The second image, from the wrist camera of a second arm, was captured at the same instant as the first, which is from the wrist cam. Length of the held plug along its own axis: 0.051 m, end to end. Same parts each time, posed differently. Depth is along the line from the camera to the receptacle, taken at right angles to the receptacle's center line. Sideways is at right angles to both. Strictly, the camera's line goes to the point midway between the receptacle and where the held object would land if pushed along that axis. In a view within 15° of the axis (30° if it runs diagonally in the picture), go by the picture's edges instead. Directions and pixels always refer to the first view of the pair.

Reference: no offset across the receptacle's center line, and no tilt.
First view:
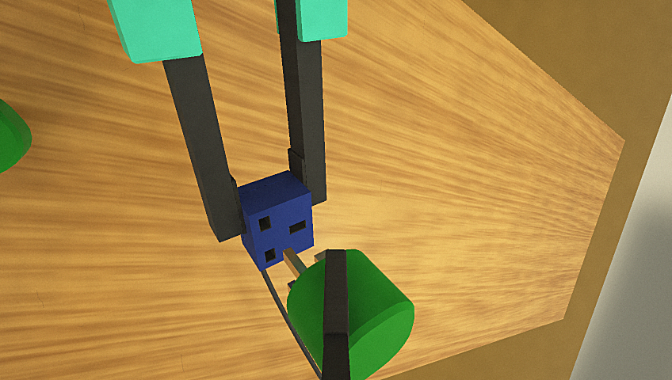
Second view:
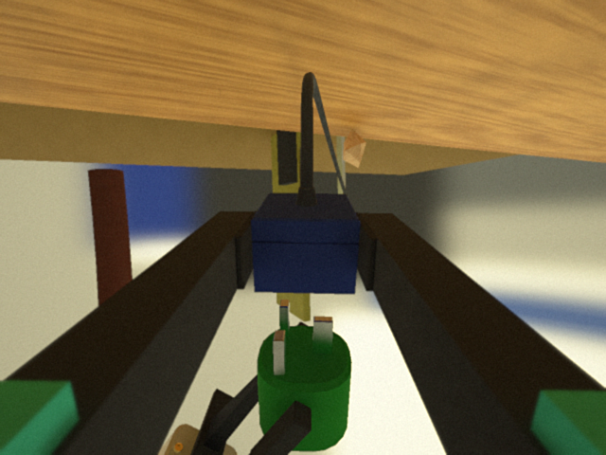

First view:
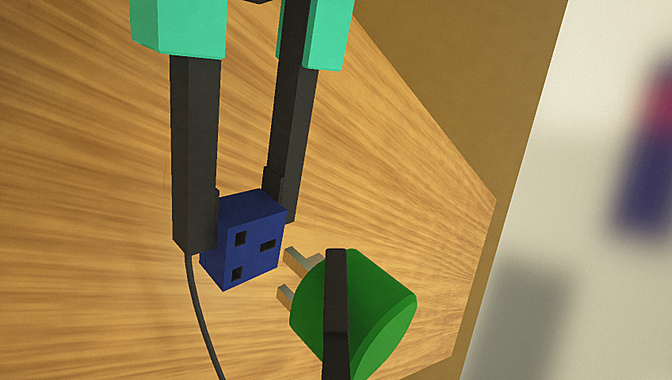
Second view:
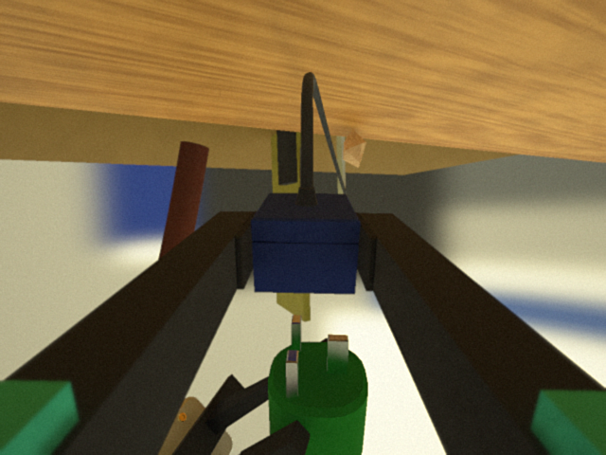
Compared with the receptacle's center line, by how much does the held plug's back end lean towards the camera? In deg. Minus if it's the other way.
0

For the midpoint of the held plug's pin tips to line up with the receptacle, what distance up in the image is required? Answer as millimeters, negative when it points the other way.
-9.4

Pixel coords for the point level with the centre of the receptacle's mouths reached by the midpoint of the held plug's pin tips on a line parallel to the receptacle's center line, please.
(266, 234)

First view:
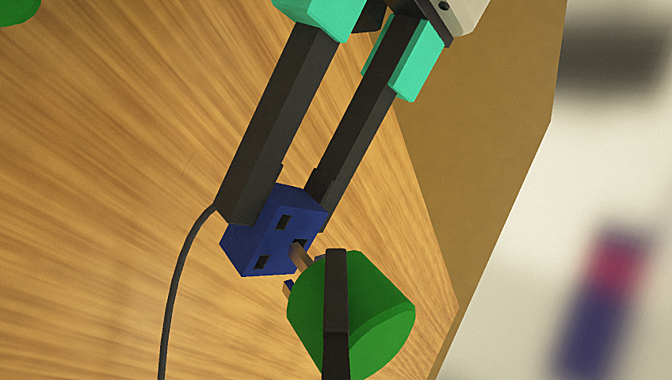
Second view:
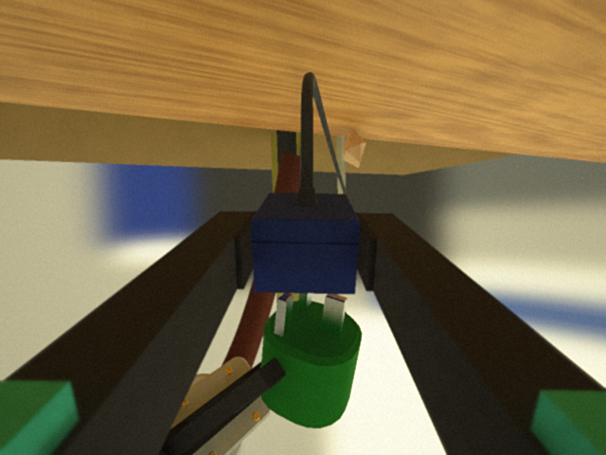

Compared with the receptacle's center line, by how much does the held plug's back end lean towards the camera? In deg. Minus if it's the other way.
5

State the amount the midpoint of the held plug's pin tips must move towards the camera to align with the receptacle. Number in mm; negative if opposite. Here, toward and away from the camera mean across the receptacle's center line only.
5.7

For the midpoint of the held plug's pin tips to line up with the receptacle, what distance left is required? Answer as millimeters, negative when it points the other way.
1.2

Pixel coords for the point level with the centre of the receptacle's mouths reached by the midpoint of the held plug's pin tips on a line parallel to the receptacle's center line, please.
(294, 246)
